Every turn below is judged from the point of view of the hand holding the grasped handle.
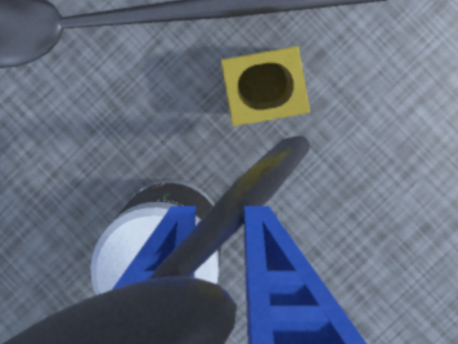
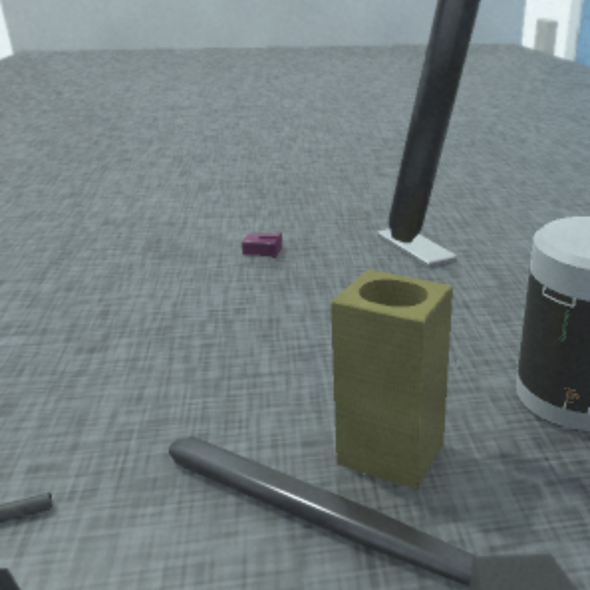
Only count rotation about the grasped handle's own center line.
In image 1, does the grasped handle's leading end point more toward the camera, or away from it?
away
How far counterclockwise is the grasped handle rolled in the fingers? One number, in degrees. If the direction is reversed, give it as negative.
14
